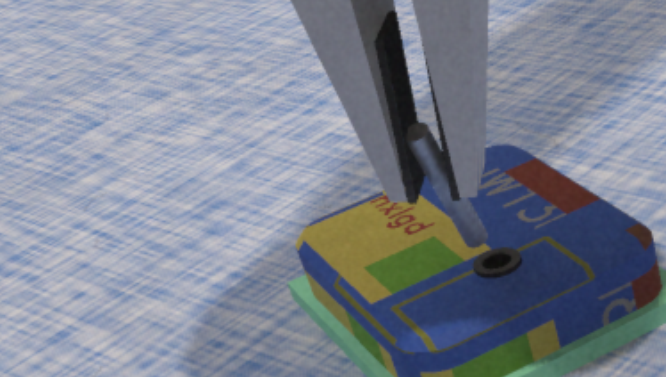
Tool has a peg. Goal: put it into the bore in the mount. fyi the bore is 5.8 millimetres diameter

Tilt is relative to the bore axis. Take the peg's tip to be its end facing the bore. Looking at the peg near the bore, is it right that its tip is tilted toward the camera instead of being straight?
No

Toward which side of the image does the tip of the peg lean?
Right

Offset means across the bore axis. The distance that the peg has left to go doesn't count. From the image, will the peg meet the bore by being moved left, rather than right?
No

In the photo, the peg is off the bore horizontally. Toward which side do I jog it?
The right side
